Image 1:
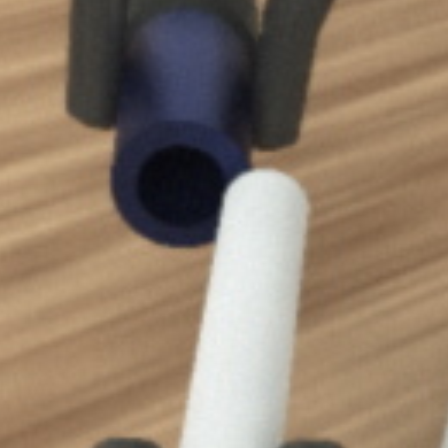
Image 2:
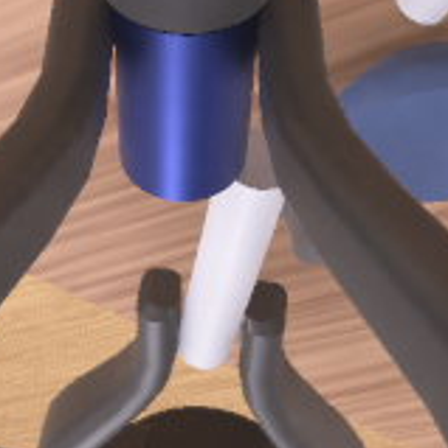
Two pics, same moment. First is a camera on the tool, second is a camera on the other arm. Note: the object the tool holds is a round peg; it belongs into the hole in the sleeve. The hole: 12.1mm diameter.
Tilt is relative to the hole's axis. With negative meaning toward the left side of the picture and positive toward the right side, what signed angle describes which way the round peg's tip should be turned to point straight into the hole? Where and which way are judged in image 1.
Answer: -6°

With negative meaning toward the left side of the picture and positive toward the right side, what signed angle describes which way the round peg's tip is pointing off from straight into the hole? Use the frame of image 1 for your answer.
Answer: +6°

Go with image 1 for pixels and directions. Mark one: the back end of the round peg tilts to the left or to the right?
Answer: left

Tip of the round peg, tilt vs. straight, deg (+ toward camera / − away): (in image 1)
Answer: 5°

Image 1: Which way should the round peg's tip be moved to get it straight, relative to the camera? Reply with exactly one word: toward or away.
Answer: away

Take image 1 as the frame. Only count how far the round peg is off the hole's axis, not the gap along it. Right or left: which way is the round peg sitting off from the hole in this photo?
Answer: right

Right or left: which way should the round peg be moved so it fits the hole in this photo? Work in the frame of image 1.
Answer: left

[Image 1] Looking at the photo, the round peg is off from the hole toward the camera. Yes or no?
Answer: No

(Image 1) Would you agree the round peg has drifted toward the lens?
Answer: No
